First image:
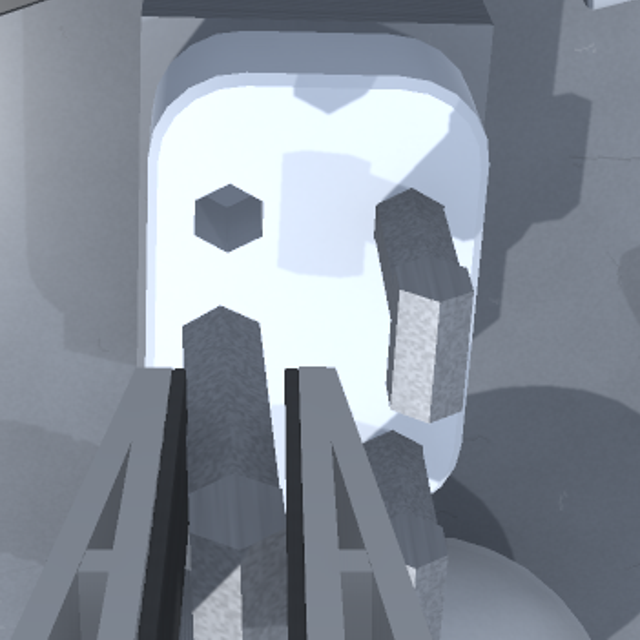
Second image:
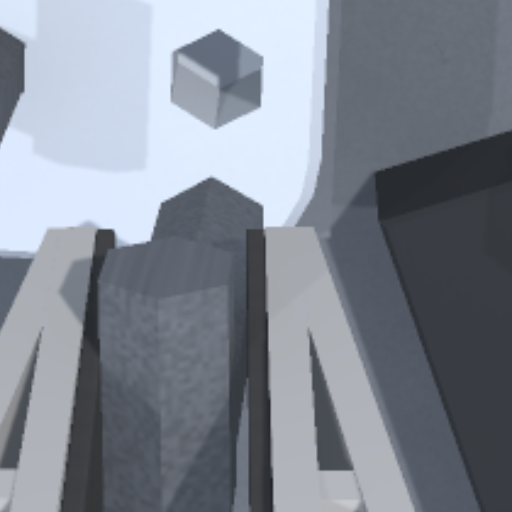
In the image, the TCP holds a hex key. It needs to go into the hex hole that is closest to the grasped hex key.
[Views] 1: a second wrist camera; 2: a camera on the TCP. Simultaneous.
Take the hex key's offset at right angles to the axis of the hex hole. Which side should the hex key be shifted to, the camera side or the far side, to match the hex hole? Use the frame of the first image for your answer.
The far side, 2.3 mm.

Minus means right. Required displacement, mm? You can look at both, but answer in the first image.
-1.0 mm

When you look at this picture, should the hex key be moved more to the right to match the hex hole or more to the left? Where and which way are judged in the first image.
right

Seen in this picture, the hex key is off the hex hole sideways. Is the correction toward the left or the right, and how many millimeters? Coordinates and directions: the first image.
Toward the right, 1.0 mm

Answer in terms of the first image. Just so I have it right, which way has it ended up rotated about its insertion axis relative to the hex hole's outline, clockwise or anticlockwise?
Anticlockwise

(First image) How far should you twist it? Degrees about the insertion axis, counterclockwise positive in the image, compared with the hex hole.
-3

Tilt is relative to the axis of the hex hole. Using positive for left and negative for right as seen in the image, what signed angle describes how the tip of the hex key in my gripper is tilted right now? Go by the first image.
2°

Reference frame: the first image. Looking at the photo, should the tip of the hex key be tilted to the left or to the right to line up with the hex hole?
To the right.
